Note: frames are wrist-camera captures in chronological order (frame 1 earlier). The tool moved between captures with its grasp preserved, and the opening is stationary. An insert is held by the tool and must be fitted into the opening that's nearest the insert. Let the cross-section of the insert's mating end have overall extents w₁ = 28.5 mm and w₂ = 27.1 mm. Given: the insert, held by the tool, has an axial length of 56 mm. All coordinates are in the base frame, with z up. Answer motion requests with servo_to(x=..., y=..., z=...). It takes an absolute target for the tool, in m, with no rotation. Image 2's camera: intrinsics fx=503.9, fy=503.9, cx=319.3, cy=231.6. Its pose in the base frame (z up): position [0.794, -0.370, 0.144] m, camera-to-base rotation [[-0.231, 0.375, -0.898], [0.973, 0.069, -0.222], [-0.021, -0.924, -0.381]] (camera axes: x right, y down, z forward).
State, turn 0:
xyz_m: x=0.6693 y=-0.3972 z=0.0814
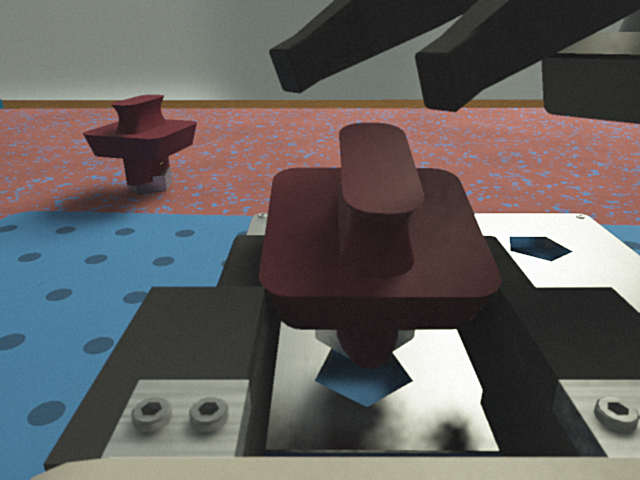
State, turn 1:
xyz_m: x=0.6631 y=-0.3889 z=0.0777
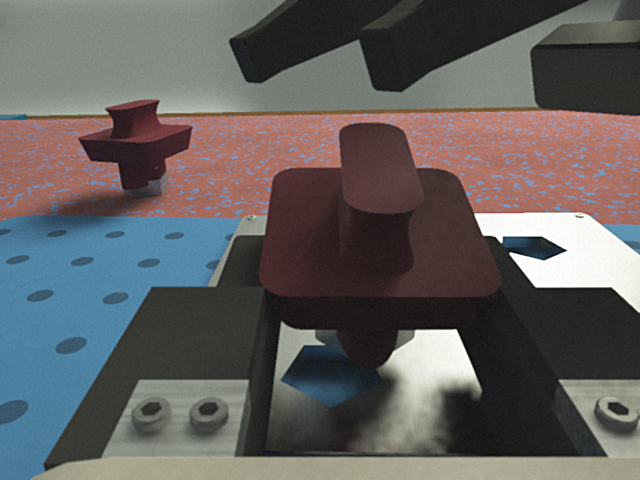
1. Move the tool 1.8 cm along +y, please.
servo_to(x=0.6631, y=-0.3709, z=0.0777)
